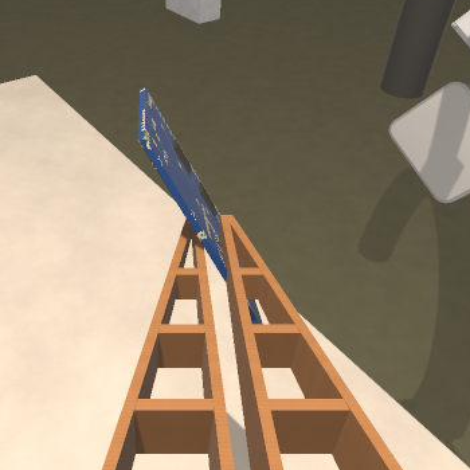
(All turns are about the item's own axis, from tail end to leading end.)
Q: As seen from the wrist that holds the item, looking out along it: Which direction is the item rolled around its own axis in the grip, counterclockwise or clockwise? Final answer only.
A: counterclockwise
